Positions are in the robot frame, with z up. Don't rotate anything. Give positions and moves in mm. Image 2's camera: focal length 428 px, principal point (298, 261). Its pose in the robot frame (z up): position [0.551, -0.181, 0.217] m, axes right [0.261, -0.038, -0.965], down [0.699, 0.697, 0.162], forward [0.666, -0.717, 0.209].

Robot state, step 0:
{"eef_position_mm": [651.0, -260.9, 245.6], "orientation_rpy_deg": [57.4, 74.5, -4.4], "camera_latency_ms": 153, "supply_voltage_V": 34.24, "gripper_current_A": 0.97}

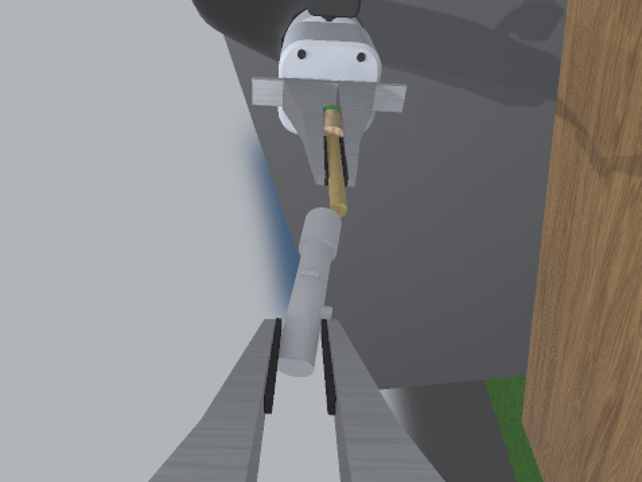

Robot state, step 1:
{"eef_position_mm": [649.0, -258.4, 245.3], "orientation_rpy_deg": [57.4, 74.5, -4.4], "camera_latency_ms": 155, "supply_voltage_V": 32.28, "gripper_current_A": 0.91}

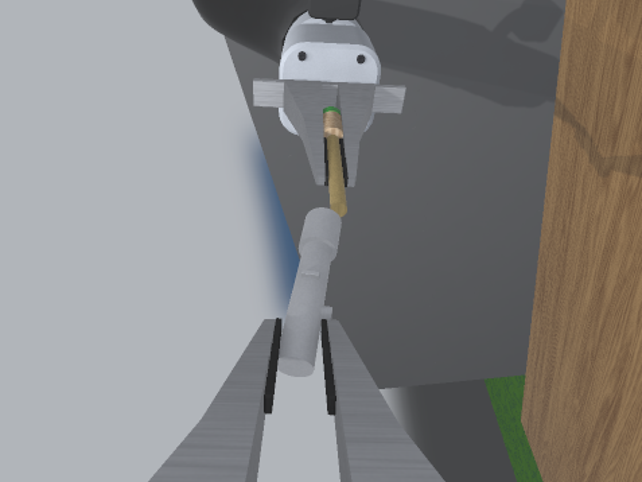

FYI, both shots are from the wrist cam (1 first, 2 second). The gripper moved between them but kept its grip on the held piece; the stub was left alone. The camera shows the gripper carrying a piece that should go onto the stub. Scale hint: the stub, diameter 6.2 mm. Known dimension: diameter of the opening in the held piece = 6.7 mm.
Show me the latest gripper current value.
0.91 A
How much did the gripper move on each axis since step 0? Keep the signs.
[-2.0, 2.5, -0.3]
